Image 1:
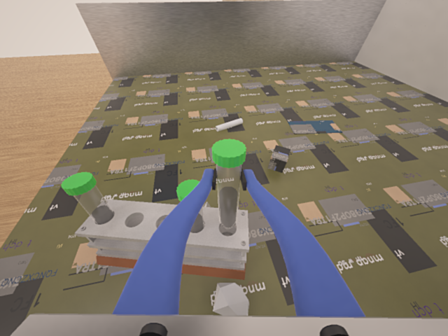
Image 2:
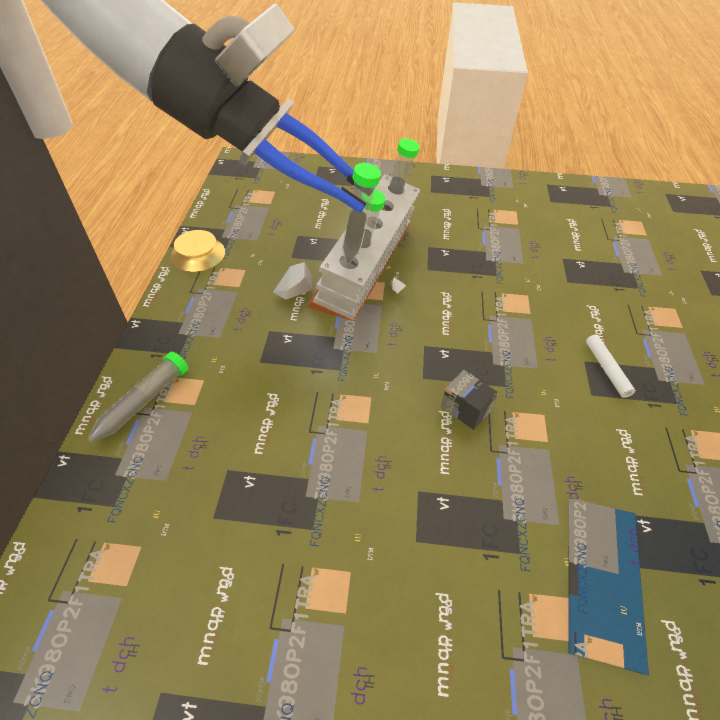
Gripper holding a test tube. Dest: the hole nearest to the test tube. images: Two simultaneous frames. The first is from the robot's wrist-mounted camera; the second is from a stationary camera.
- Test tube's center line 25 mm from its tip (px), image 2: (352, 242)
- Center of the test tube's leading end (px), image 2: (348, 261)
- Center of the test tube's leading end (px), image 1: (228, 227)
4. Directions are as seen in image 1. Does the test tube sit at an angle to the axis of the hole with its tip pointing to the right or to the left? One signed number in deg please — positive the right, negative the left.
1
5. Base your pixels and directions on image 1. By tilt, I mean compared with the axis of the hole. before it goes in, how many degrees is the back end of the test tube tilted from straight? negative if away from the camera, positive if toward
+2°
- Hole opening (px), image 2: (348, 261)
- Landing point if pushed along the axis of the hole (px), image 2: (348, 261)
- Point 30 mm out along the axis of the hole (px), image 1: (228, 210)
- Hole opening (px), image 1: (227, 227)
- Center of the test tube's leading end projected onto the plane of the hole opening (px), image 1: (228, 228)
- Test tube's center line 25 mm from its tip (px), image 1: (228, 214)
